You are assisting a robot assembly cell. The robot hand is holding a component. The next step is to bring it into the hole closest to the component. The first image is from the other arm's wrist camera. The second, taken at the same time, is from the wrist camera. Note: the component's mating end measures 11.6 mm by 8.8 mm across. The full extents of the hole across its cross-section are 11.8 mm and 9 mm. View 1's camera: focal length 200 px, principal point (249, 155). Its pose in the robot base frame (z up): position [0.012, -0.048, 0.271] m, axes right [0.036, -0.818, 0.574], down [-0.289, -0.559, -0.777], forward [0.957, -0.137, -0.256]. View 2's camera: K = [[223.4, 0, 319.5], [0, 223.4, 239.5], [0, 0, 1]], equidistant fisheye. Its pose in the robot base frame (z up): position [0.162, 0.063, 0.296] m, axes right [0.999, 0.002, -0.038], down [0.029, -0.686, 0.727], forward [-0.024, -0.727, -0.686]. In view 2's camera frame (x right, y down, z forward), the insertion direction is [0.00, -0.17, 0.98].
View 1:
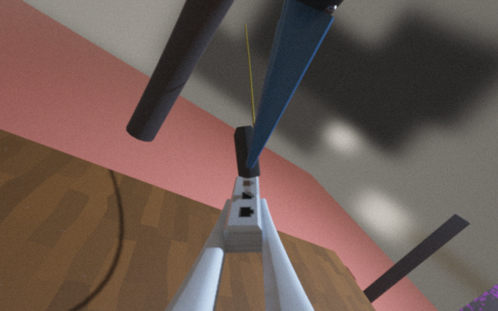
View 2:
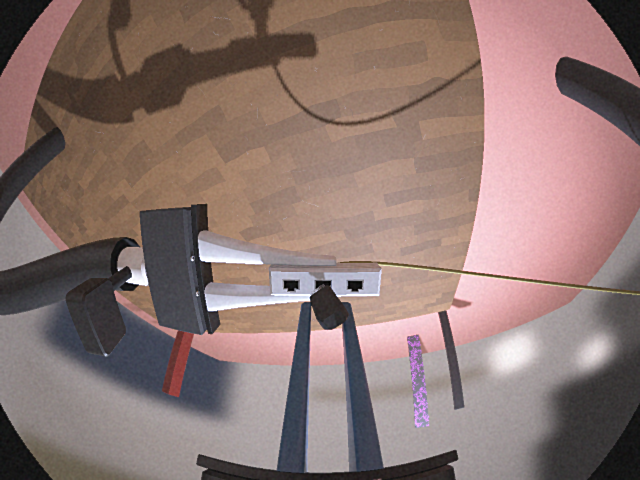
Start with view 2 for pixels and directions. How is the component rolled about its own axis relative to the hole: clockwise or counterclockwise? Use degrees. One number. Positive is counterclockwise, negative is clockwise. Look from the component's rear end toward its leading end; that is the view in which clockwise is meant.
31.7
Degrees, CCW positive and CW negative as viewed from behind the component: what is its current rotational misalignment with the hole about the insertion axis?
31.7°
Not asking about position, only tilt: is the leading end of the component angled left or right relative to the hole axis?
Left
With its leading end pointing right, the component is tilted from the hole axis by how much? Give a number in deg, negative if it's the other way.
-9.3
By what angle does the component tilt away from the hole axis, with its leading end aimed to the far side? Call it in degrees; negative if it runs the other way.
4.8
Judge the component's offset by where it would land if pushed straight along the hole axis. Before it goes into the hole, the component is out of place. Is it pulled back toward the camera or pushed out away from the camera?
Pushed out
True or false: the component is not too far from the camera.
False
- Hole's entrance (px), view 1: (246, 195)
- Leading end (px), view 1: (251, 193)
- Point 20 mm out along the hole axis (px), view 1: (245, 172)
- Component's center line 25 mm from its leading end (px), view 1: (247, 163)
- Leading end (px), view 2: (319, 291)
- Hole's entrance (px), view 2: (323, 285)
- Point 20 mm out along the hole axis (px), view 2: (323, 295)
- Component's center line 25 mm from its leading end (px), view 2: (325, 302)
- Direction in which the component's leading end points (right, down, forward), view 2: [-0.16, -0.09, 0.98]
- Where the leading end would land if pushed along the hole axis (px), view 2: (319, 289)
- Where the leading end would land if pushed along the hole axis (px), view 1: (251, 196)
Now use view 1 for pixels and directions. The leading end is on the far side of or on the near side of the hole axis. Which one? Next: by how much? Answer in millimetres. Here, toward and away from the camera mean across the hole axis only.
3.0 mm to the near side
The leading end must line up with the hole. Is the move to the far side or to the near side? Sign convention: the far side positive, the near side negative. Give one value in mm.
3.0
